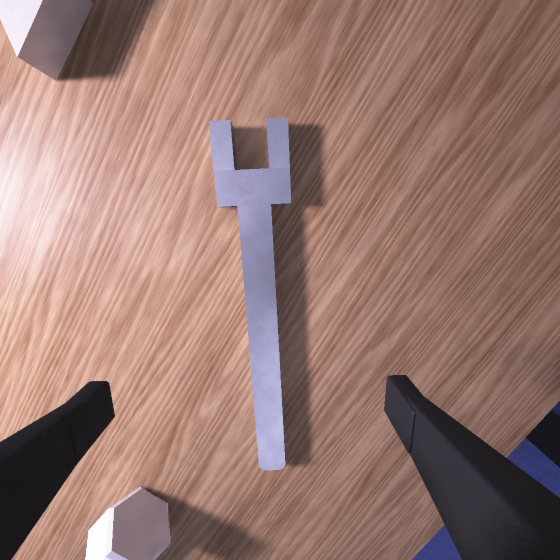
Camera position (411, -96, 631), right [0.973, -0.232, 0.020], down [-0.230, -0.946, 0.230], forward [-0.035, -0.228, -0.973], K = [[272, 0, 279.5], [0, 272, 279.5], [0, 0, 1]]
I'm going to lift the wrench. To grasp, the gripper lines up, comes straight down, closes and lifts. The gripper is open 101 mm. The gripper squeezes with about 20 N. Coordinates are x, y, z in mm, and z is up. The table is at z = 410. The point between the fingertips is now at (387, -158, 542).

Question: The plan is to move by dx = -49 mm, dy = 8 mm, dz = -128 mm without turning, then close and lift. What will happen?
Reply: A finger hits the wrench on the way in.

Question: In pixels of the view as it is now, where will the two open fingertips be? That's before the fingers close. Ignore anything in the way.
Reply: (143, 301) and (265, 299)

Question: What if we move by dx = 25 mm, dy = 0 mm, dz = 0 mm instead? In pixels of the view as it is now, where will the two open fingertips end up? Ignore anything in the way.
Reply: (178, 384) and (451, 378)

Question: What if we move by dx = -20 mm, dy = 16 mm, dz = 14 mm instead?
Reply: (5, 397) and (331, 390)

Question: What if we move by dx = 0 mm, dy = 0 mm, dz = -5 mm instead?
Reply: (120, 391) and (380, 385)

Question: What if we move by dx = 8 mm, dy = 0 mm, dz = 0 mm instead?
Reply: (132, 394) and (405, 388)

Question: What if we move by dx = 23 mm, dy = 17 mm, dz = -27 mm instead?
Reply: (181, 317) and (405, 313)

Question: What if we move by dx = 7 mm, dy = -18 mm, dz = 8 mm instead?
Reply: (138, 453) and (421, 447)

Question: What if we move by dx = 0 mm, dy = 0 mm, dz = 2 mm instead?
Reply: (109, 403) and (387, 397)

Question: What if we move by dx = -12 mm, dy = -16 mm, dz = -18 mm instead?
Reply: (123, 410) and (348, 405)
